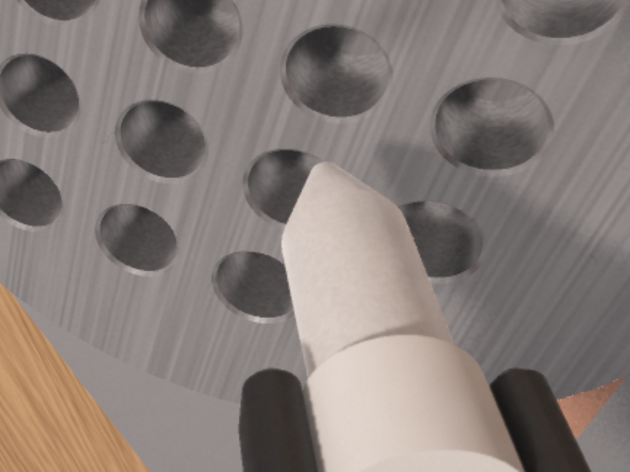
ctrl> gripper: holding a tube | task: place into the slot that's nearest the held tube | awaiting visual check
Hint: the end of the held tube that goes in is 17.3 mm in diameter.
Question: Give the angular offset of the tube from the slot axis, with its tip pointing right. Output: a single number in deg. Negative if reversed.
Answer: -20

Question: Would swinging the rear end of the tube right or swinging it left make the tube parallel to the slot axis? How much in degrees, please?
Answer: left, 20°

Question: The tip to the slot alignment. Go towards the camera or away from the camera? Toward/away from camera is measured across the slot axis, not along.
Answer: towards

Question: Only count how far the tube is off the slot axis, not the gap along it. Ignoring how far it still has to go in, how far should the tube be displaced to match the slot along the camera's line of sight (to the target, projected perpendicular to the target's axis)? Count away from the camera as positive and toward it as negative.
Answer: -1.9 mm

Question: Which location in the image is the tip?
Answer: (324, 173)

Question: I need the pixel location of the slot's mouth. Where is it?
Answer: (335, 75)

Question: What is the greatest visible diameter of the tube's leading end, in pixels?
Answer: 29 px

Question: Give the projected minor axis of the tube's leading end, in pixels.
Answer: 22 px

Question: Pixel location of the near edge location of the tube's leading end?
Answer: (328, 161)

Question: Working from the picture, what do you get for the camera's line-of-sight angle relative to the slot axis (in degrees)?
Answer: 30°

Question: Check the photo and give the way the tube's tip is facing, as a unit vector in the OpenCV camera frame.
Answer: [0.00, -0.55, 0.84]

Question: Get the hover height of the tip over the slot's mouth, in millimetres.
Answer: 26.2 mm

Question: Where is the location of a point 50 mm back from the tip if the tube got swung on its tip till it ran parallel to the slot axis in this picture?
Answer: (241, 427)

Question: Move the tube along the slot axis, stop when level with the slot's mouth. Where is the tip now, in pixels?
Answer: (351, 90)
